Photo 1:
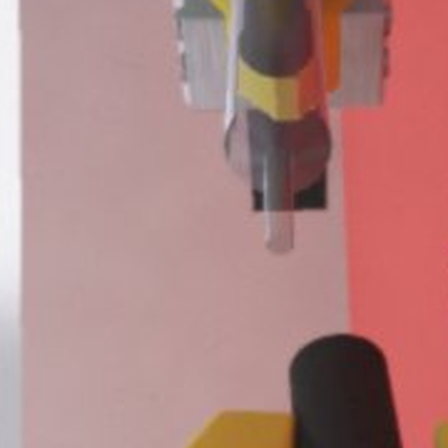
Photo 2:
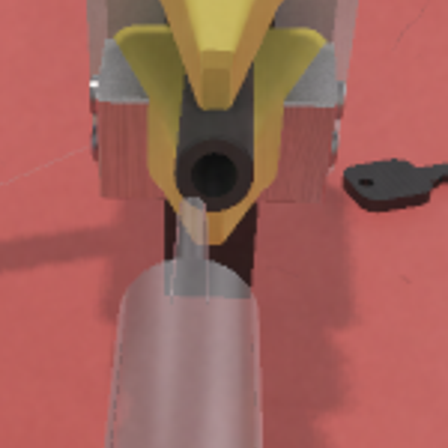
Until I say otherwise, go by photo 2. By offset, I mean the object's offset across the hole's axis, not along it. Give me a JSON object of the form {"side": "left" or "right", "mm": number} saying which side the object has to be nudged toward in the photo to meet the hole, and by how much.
{"side": "right", "mm": 2.1}

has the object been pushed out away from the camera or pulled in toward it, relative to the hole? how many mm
pulled in toward the camera, 4.5 mm

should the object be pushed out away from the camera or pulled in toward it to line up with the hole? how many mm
pushed out away from the camera, 4.5 mm

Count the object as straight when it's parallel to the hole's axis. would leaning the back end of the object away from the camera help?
no

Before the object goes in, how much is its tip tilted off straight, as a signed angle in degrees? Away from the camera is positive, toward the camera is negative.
-2°
